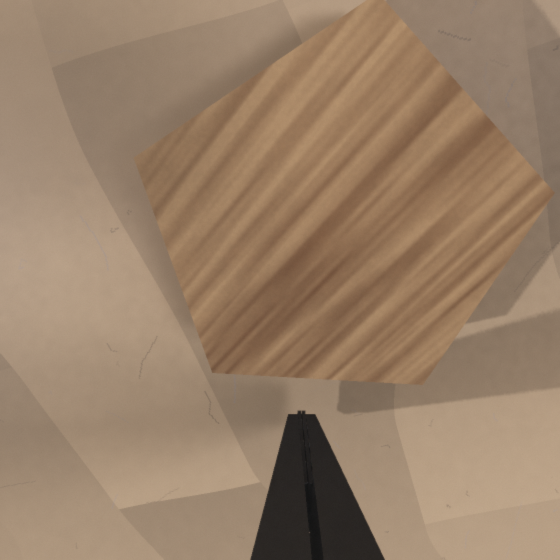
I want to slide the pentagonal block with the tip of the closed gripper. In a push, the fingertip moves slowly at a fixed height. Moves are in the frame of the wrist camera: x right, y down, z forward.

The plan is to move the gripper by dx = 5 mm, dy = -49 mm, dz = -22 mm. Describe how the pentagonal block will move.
It slides along with almost no turn.
